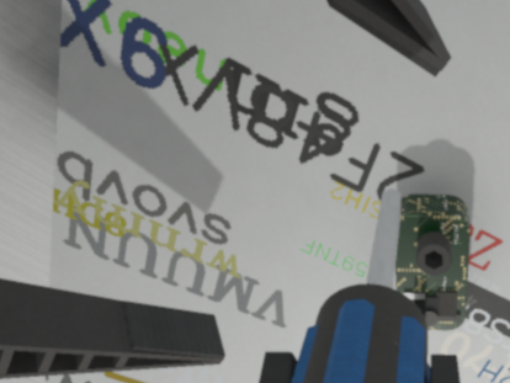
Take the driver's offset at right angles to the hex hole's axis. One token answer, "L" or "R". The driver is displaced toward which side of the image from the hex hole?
L
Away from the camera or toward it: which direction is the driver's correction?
Away from the camera.
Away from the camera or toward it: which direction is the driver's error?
Toward the camera.
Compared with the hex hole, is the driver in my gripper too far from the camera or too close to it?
It's too close to the camera.
